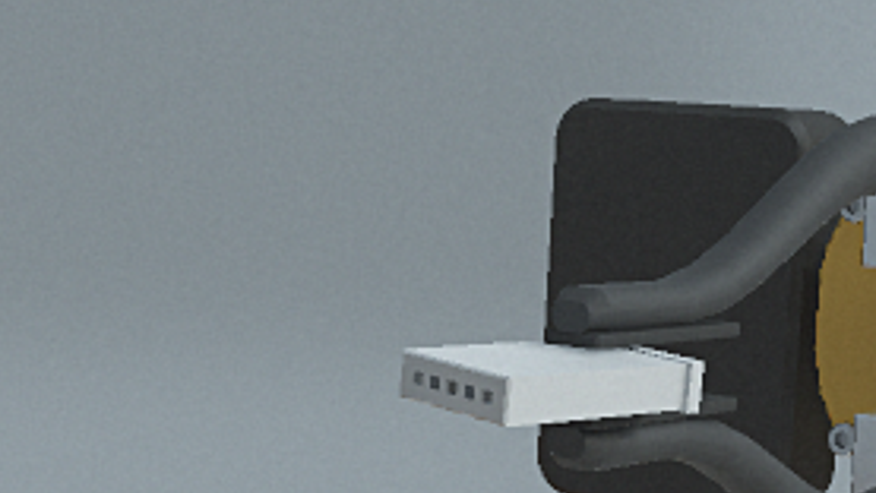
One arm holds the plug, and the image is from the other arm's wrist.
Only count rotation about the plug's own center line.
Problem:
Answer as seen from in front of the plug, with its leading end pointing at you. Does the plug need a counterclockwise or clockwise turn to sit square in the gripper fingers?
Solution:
Counterclockwise
